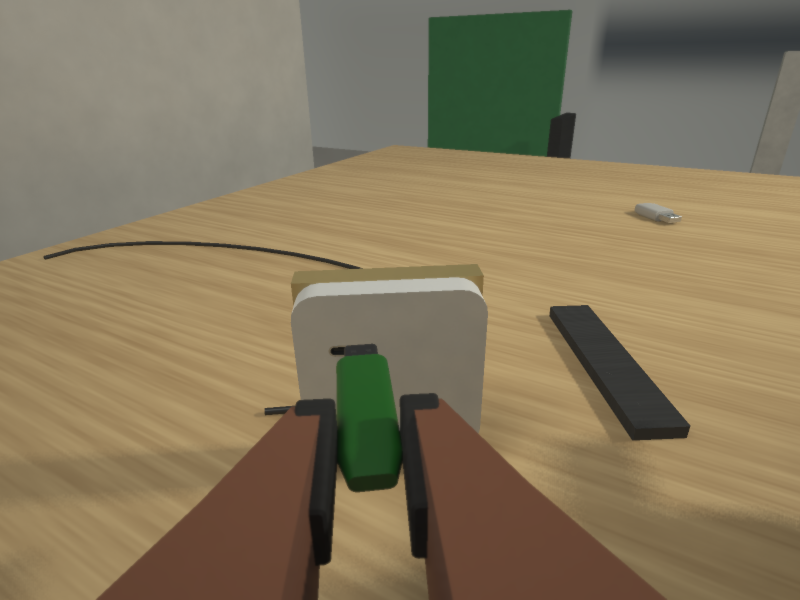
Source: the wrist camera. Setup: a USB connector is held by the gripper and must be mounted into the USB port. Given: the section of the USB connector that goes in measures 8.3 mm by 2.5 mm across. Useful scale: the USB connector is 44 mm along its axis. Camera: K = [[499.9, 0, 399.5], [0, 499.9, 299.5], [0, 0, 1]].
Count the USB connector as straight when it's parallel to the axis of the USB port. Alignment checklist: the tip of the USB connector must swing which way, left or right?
right
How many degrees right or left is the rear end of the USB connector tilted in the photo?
3° right.
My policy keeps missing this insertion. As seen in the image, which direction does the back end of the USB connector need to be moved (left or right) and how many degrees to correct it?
Left, 3 degrees
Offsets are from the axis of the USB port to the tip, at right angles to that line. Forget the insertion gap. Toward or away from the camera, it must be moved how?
Away from the camera
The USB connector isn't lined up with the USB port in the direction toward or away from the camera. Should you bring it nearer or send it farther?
Farther
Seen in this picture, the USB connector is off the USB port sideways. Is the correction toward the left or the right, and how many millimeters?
Toward the left, 4.2 mm
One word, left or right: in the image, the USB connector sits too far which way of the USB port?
right
